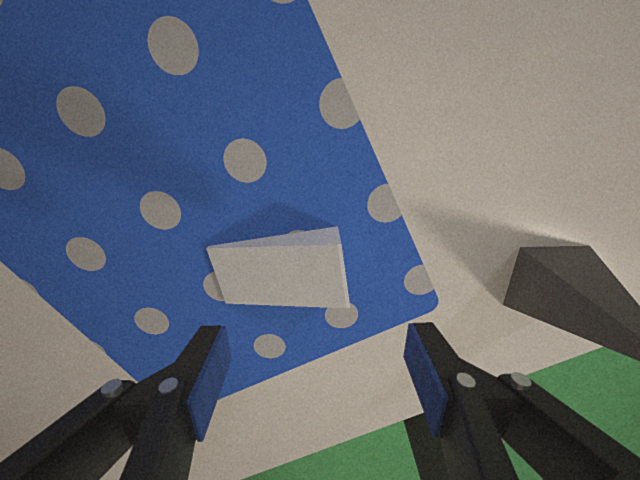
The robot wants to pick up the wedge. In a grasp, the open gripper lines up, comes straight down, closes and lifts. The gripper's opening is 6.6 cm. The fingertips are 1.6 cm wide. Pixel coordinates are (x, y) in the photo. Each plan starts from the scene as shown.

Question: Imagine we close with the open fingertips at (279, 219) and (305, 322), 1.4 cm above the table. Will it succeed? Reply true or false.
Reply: true

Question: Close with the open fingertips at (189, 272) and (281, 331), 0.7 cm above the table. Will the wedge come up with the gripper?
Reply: No.

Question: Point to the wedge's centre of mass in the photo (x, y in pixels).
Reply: (294, 270)

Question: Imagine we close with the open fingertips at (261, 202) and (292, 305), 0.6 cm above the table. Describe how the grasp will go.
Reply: It's held firmly, and lifts cleanly.

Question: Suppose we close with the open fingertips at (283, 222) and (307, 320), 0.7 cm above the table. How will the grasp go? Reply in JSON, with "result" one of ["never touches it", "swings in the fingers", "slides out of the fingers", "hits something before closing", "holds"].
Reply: {"result": "holds"}

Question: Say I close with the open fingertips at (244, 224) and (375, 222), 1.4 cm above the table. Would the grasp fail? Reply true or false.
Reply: true

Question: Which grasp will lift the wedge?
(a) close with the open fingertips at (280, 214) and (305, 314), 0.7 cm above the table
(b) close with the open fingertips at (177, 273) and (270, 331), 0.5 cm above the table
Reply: (a)

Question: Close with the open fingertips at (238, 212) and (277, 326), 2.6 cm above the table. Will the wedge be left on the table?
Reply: Yes.

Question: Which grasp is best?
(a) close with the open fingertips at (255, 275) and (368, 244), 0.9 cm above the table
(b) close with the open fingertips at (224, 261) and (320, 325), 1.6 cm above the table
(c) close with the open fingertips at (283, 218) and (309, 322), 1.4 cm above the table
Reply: (c)

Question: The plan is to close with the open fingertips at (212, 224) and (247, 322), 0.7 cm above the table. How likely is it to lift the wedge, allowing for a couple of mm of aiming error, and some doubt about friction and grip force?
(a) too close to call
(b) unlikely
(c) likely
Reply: a
